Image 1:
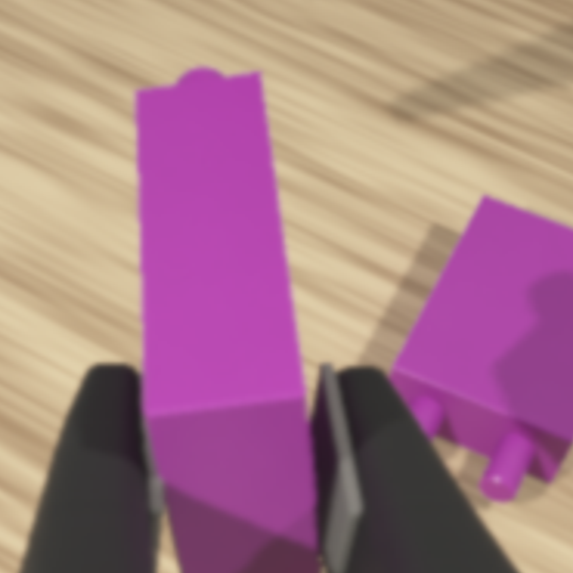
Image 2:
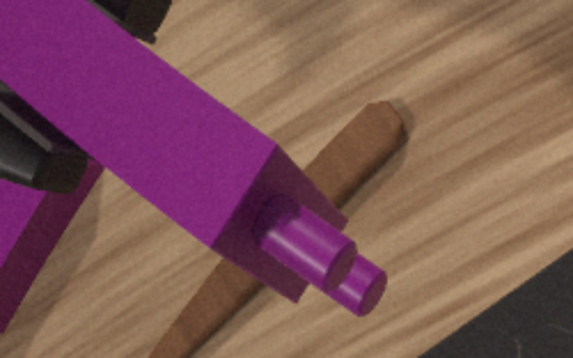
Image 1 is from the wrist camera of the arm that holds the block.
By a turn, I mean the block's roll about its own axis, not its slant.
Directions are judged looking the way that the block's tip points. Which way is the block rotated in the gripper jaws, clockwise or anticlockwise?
anticlockwise

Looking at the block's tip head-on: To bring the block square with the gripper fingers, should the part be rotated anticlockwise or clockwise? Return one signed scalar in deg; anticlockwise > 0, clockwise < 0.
+12

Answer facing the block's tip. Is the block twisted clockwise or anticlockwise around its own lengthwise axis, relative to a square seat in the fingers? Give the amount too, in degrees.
12° clockwise
